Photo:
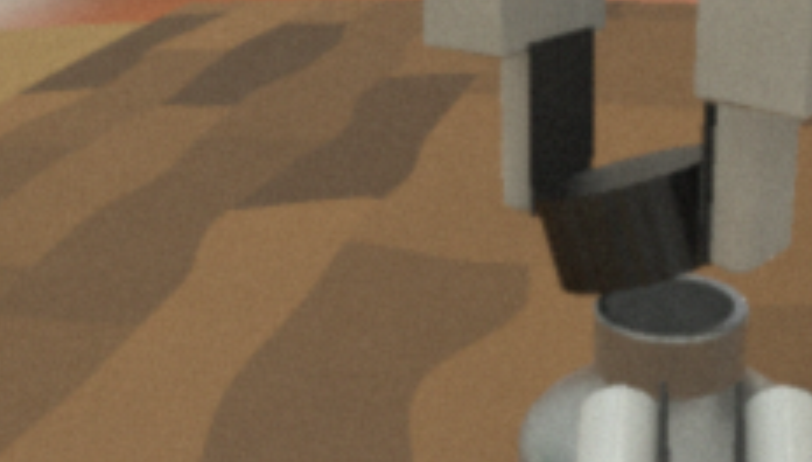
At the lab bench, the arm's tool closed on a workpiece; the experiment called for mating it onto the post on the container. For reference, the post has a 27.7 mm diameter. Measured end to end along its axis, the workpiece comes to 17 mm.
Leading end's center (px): x=652, y=261
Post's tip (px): x=671, y=303
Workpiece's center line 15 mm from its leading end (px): x=630, y=180
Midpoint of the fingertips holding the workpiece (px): x=641, y=225
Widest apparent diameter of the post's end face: 149 px
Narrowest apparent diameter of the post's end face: 65 px
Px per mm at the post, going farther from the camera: 2.4
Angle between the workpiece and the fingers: 20 degrees
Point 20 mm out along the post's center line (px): x=674, y=197
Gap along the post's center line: 6.9 mm
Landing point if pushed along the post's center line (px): x=652, y=296
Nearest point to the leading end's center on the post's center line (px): x=672, y=268
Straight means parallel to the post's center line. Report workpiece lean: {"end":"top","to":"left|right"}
{"end":"top","to":"left"}
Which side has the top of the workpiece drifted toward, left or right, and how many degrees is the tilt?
Left, 17°
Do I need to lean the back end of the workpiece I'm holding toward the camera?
Yes.
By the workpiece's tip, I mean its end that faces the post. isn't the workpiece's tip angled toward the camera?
yes
